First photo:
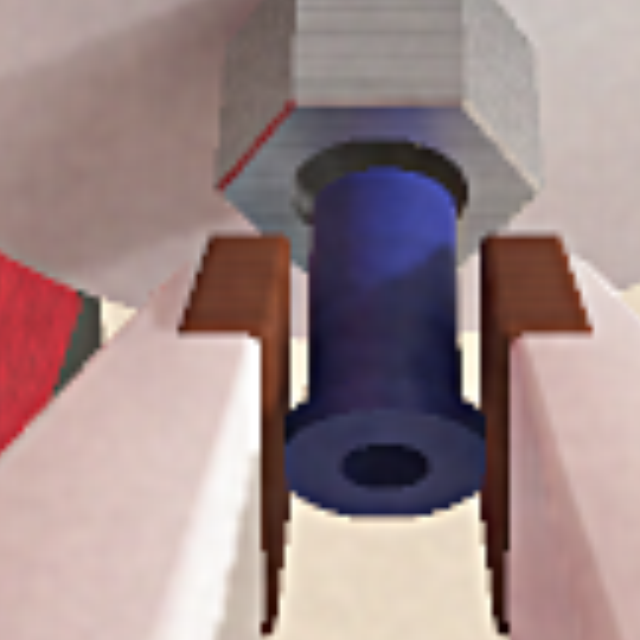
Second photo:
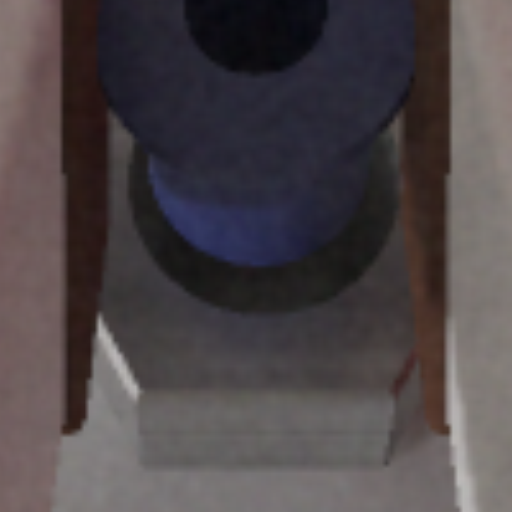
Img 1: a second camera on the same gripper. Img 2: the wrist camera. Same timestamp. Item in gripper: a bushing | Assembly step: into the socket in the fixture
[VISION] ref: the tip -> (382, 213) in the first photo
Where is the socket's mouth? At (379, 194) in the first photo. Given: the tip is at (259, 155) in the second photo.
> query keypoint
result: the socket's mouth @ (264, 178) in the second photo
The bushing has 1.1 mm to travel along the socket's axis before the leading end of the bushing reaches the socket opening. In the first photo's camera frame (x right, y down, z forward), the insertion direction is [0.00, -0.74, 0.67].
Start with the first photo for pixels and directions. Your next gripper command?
It's lined up and straight, so guide it straight in.
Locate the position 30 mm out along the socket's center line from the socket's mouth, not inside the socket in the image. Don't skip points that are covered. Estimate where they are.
(378, 627)
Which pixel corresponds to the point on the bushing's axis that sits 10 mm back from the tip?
(384, 343)
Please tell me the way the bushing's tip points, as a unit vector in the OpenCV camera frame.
[-0.01, -0.74, 0.67]
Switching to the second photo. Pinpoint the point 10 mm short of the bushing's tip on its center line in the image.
(257, 80)
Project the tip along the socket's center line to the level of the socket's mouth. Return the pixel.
(259, 162)
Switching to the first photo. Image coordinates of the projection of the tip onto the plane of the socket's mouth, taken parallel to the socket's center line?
(382, 200)
